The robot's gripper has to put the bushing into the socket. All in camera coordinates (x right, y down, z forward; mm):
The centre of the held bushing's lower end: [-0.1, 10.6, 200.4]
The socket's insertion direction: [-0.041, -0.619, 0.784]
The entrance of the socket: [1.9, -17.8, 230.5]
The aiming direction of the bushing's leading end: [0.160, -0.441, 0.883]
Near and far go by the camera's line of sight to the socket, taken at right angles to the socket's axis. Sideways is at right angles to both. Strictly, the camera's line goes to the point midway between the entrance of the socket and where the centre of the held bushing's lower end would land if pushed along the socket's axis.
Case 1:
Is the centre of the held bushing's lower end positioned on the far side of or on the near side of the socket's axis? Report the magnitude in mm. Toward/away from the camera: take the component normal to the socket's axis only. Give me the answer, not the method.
3 mm to the far side

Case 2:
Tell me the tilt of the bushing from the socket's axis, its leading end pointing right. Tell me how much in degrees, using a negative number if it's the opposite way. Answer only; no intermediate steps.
11

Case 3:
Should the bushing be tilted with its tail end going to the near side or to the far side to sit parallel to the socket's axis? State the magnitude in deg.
12 degrees to the far side

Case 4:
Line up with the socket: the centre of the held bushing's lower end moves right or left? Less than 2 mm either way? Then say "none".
Right
